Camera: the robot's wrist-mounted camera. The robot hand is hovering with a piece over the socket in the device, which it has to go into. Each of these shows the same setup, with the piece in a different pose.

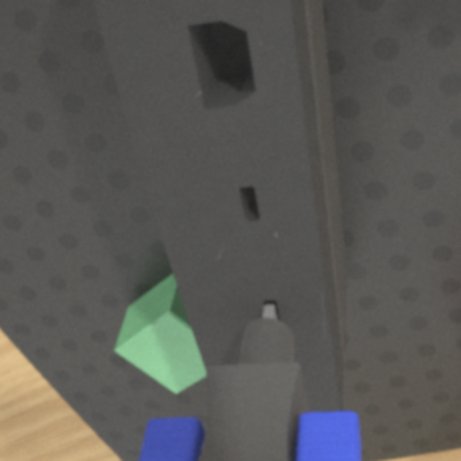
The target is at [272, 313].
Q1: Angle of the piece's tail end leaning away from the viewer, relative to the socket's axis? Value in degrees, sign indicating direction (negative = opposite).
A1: 0

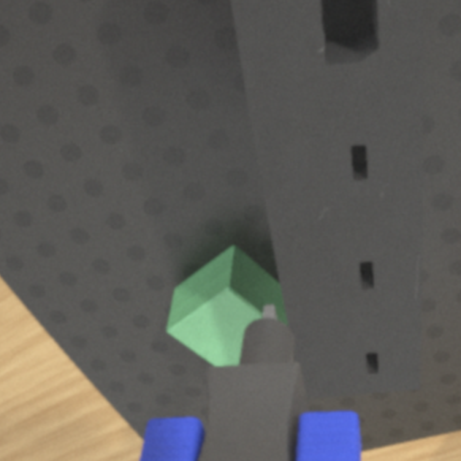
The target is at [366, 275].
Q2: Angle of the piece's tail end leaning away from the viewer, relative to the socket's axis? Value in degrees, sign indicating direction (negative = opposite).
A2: 0

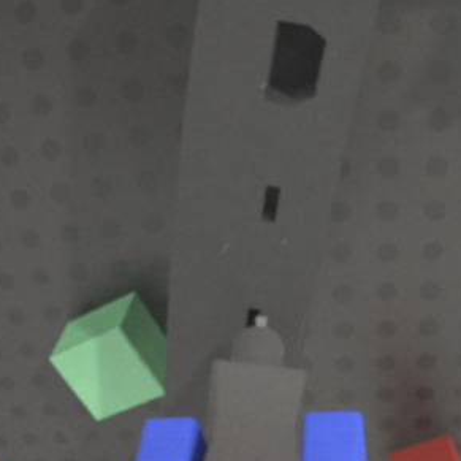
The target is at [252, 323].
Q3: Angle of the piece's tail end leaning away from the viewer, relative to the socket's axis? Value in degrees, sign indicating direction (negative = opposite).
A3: 6

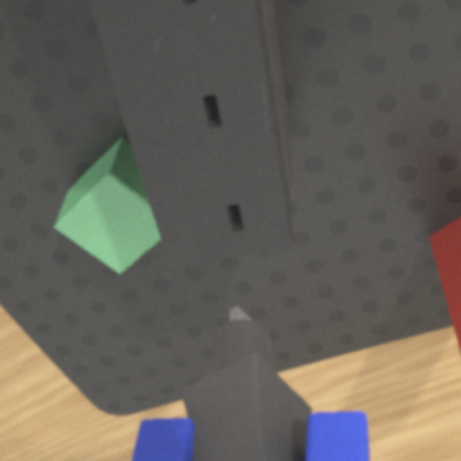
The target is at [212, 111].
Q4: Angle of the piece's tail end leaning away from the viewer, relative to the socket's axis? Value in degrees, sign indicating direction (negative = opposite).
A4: -1

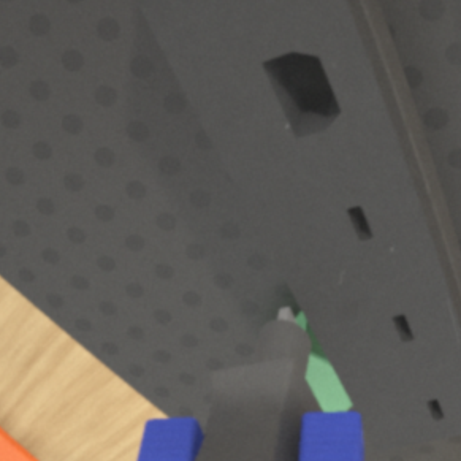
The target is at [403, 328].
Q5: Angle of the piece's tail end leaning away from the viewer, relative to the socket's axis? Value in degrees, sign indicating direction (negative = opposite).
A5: 1
